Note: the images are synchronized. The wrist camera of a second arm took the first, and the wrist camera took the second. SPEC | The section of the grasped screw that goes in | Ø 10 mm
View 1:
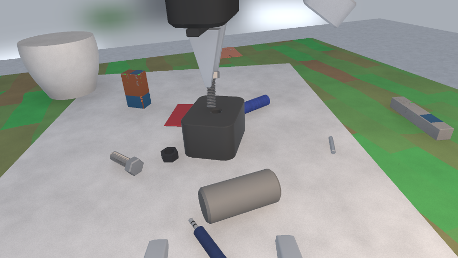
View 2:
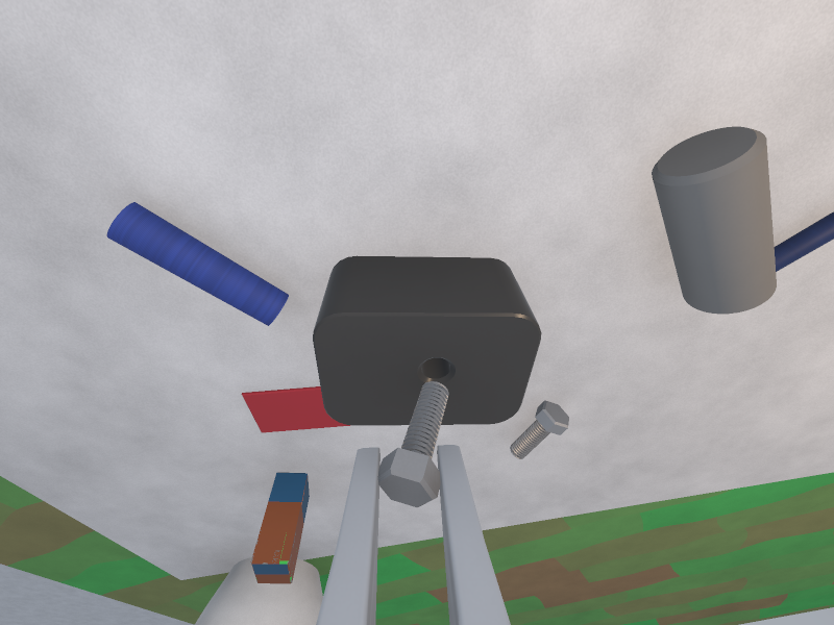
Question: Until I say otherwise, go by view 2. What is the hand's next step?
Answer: Tilt the grasped screw's rear end 17° right, pivoting on its tip. Move the grasped screw 1.0 mm right and 5.1 mm closer to the camera. Then guide it straight in.
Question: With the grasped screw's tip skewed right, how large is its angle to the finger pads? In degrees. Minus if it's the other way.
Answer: 18
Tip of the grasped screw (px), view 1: (211, 106)
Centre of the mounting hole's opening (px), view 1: (216, 110)
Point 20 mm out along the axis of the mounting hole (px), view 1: (214, 93)
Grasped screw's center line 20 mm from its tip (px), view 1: (211, 87)
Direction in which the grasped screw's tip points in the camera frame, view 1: [-0.01, 0.98, 0.20]
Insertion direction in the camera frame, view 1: [0.04, 0.87, 0.48]
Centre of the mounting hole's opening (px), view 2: (436, 371)
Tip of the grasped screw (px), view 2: (435, 390)
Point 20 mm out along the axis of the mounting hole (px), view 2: (441, 417)
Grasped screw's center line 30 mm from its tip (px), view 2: (412, 466)
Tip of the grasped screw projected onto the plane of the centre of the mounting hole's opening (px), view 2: (434, 381)
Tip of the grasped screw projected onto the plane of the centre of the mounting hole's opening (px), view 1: (211, 110)
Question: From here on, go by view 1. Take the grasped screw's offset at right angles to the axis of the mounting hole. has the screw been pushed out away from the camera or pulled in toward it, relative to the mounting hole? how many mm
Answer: pushed out away from the camera, 1.8 mm
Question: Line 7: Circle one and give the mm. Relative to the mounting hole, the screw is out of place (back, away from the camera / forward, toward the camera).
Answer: Back, away from the camera, 1.8 mm
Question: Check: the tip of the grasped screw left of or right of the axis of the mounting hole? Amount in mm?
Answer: Left, 4.8 mm
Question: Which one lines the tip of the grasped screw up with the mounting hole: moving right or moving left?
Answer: Right
